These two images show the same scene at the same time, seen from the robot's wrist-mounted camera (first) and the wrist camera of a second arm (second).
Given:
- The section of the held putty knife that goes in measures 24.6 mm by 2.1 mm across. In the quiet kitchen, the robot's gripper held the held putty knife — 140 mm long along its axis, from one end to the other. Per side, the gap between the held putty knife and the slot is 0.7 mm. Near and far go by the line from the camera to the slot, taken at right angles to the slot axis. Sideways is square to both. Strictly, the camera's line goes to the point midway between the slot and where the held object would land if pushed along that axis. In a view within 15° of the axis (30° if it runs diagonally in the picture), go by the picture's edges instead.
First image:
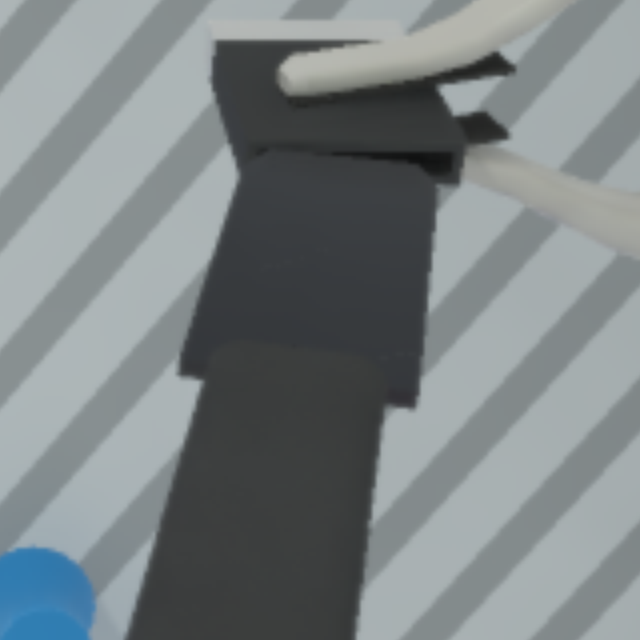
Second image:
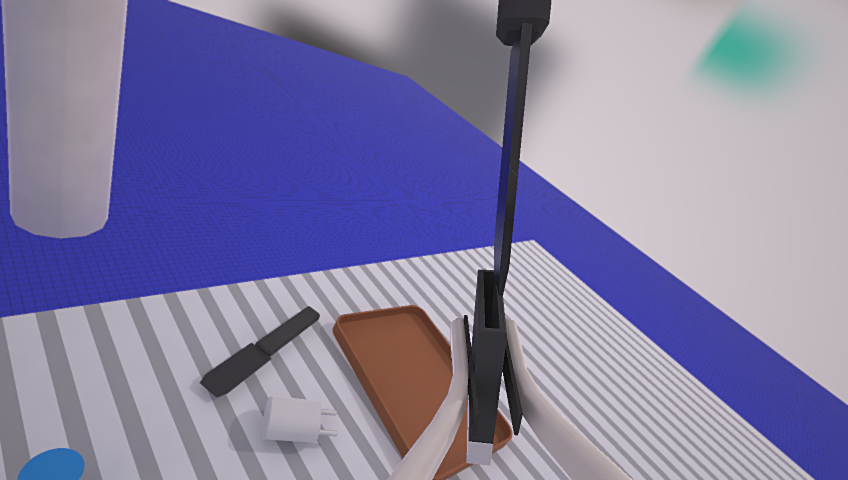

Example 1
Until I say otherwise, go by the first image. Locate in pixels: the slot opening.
(354, 163)
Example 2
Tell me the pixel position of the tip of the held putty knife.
(343, 159)
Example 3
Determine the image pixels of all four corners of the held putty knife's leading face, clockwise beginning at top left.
(271, 148), (417, 163), (416, 171), (270, 155)
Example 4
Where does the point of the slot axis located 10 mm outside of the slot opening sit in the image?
(368, 195)
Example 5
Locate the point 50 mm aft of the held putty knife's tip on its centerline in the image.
(304, 340)
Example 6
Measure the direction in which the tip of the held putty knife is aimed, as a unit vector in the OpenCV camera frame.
[0.29, -0.54, 0.79]
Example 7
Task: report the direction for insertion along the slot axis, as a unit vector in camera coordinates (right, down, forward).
[0.03, -0.57, 0.82]
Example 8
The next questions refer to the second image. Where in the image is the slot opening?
(490, 297)
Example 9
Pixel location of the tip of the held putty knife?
(498, 283)
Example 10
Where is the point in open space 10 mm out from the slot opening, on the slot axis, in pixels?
(494, 263)
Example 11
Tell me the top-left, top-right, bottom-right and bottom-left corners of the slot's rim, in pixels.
(483, 271), (495, 272), (499, 328), (485, 327)
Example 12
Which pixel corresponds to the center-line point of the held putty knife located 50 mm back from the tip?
(516, 82)
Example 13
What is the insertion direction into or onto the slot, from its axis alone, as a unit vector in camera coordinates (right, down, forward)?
[-0.02, 0.90, 0.44]
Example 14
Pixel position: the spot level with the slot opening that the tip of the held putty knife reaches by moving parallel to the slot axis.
(497, 293)
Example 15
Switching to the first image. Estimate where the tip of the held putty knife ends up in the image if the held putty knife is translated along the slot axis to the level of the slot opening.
(339, 151)
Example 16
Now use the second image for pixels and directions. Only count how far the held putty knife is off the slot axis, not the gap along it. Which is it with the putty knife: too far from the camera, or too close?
Too far from the camera, 2.3 mm.
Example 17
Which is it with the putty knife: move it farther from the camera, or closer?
Move it closer to the camera, 2.3 mm.
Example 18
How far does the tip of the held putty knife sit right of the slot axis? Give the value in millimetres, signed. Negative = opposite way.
1.5
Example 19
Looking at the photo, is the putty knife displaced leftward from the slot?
No
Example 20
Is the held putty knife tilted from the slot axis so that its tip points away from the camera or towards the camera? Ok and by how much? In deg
Towards, 15°
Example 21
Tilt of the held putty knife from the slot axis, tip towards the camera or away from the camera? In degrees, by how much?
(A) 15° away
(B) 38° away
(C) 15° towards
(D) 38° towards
C
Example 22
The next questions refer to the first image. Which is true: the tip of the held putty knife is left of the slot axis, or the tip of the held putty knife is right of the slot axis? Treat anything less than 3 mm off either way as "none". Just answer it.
none
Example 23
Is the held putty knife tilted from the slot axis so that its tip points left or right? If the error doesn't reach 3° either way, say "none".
Right
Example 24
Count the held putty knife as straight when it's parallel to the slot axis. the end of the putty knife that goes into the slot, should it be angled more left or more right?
left
